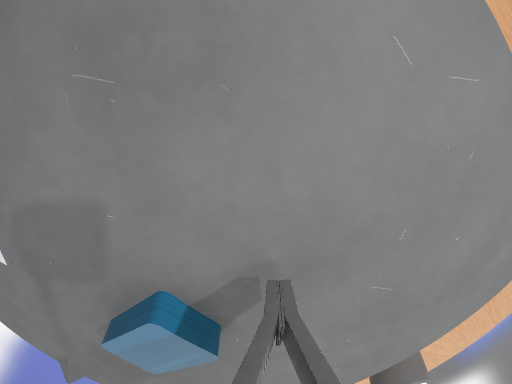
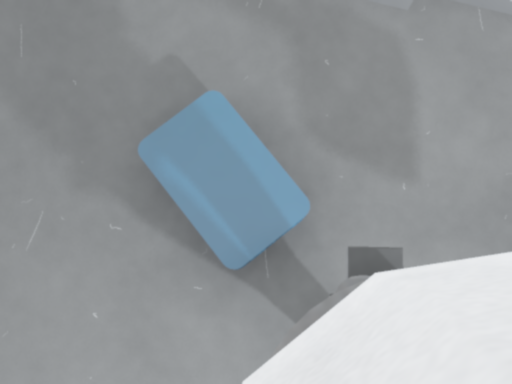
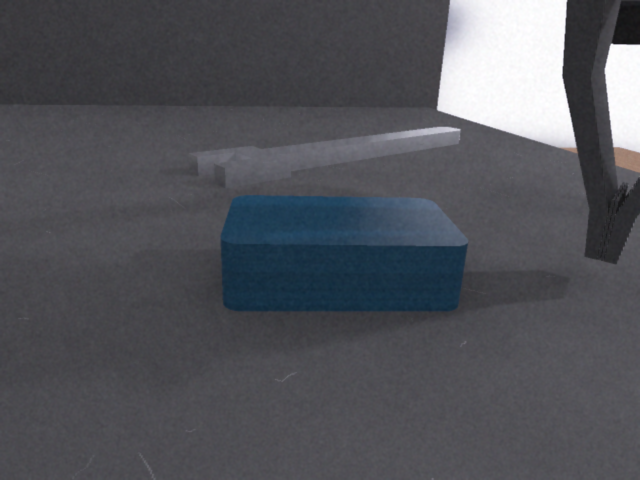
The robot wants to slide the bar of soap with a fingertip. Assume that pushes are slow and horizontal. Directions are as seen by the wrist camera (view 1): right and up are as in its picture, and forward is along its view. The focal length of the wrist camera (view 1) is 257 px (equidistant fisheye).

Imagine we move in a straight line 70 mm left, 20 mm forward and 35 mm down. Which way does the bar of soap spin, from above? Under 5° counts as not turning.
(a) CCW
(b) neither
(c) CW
a
